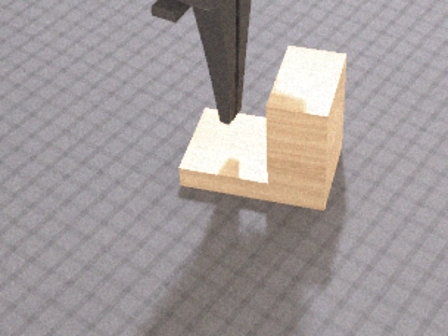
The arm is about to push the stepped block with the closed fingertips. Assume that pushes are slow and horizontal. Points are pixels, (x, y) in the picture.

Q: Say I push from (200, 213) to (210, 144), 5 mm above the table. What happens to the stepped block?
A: It slides, and turns clockwise by about 35° (seen from above).
